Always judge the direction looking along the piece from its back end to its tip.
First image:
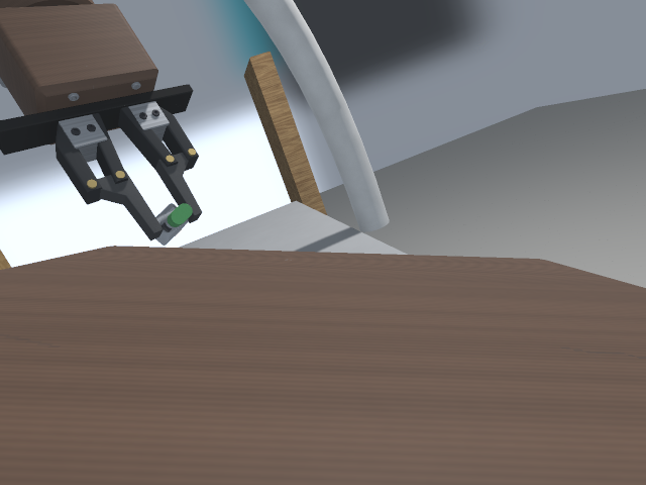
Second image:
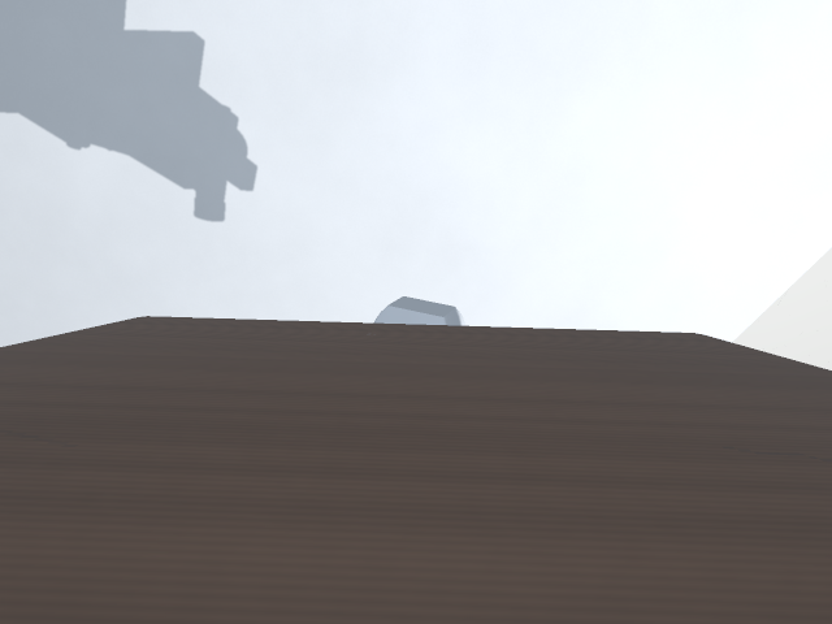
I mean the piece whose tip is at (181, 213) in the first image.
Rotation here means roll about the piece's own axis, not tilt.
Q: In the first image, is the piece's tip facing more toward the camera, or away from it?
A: toward

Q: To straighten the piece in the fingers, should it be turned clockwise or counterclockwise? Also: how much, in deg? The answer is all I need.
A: counterclockwise, 20°
